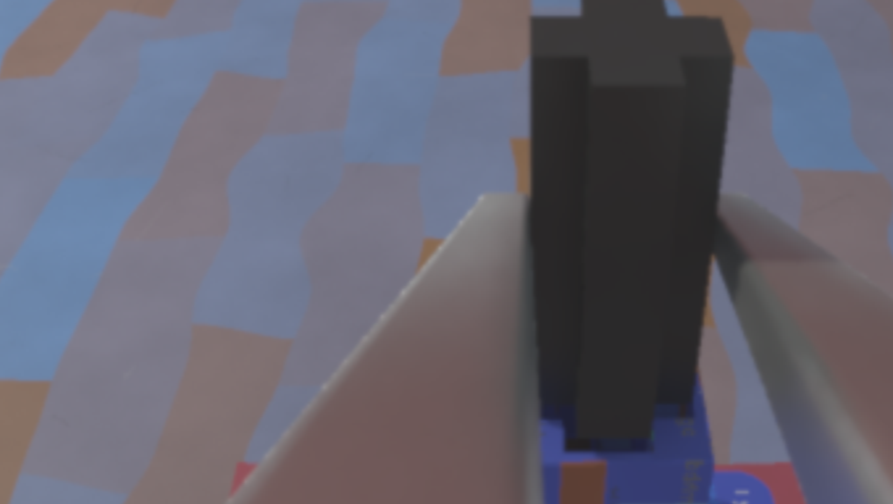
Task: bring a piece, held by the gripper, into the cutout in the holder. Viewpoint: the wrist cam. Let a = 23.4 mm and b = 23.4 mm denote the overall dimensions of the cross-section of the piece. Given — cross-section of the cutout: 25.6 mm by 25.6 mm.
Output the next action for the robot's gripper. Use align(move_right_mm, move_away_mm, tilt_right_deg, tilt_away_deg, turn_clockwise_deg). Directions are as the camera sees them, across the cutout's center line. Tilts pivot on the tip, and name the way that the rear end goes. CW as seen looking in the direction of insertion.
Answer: align(-0.7, 0.4, 0, 0, 0)

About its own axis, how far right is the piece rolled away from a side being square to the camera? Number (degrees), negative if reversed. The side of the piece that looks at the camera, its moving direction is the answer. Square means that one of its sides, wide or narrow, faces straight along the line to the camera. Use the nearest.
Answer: 6
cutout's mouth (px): (603, 388)
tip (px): (609, 379)
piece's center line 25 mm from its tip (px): (618, 243)
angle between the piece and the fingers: 73°
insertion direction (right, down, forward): [0.00, 0.81, 0.58]
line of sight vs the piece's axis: 46°
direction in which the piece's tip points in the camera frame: [0.01, 0.81, 0.58]
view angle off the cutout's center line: 45°
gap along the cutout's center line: 2 mm
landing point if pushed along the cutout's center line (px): (608, 390)
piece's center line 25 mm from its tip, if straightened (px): (619, 243)
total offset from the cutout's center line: 1 mm
